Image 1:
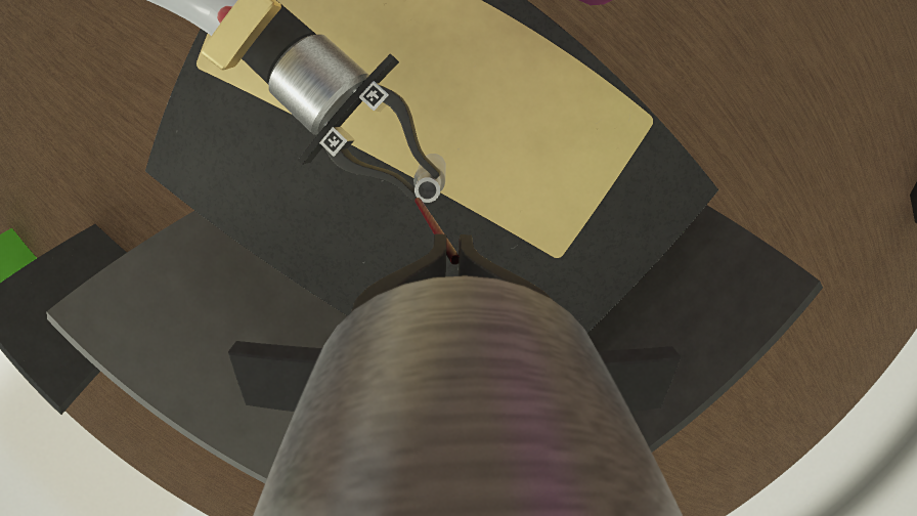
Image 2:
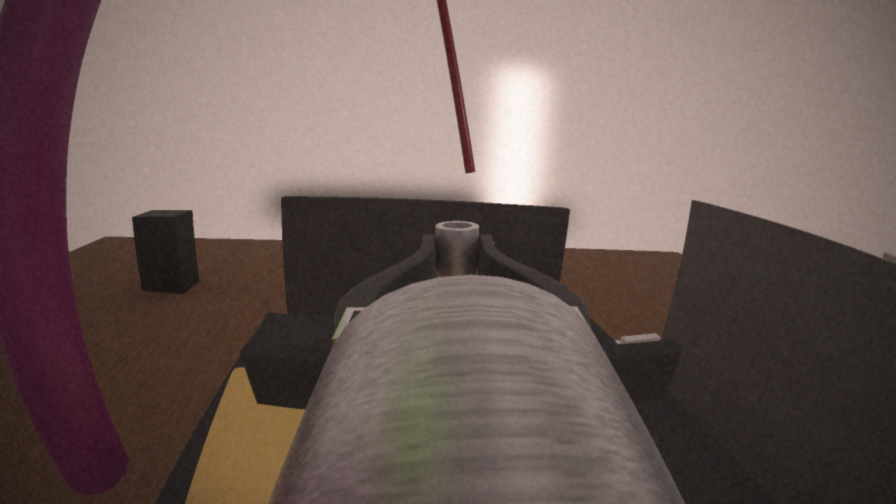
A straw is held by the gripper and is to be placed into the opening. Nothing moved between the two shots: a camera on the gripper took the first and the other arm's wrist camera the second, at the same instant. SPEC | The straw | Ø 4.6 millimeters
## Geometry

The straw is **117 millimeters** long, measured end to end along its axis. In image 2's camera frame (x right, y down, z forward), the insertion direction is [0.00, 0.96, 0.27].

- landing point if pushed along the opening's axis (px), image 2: x=469, y=226
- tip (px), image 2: x=470, y=172
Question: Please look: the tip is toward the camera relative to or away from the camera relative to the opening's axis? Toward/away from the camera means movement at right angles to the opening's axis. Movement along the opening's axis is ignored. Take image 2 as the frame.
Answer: toward
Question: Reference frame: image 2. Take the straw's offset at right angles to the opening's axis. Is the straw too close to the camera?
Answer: Yes.
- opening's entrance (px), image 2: x=457, y=225
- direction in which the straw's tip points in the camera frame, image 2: [0.15, 0.98, 0.13]
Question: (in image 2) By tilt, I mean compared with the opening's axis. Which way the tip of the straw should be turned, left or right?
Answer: It should be turned to the left.
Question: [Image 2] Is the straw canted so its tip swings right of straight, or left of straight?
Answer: Right
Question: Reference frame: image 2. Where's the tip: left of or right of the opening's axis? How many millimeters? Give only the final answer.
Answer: 5.6 mm right
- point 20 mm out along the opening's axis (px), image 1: x=426, y=196
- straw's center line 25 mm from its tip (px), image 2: x=461, y=117
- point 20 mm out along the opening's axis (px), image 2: x=457, y=180
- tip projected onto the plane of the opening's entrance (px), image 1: x=420, y=193
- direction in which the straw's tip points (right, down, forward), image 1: [-0.23, -0.35, 0.91]
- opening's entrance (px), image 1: x=427, y=190
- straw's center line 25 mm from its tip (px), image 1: x=423, y=208
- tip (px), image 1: x=418, y=200
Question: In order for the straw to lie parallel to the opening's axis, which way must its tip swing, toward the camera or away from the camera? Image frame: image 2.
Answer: away
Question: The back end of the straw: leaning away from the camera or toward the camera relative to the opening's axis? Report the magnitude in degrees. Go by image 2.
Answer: 8° away
